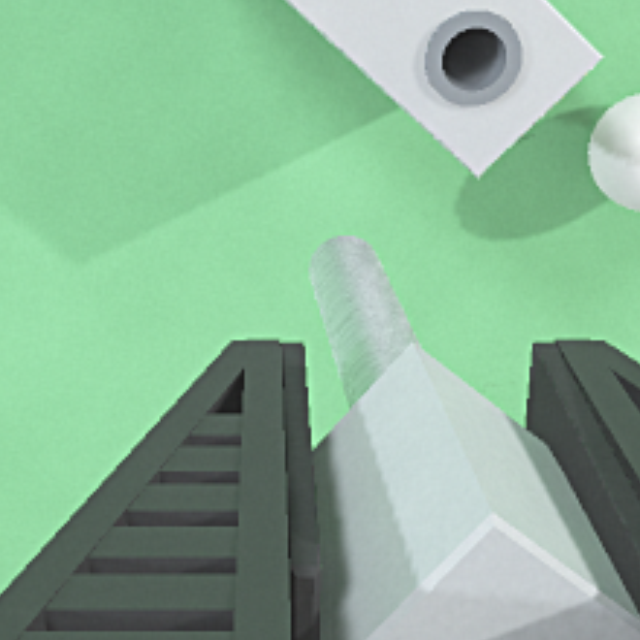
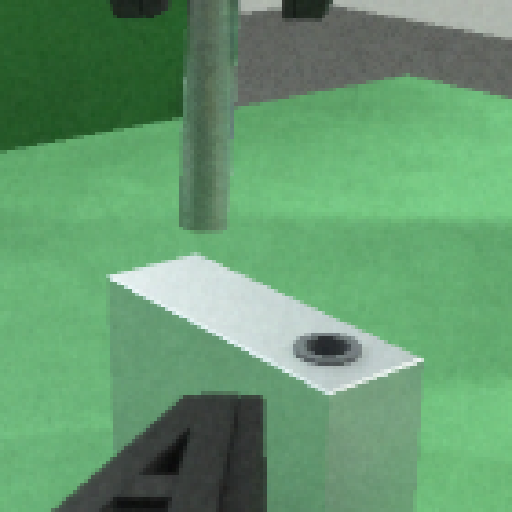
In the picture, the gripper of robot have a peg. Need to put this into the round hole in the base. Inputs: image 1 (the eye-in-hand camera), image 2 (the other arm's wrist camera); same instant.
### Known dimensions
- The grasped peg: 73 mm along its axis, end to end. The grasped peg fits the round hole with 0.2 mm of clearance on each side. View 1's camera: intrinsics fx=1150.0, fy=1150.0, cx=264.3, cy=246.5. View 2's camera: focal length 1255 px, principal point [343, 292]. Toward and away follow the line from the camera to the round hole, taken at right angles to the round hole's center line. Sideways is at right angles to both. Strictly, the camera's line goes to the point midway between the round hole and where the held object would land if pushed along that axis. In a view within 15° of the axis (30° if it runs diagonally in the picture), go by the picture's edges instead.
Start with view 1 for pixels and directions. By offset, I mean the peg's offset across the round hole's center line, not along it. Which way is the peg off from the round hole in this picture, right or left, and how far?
Left, 27.0 mm
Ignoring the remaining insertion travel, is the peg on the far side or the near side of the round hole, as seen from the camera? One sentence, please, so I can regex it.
It is on the far side.
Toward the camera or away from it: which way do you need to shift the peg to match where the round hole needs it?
Toward
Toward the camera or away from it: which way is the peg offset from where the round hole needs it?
Away
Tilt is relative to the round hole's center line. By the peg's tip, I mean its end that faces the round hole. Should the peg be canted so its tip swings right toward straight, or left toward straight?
Right
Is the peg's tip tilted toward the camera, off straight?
No.
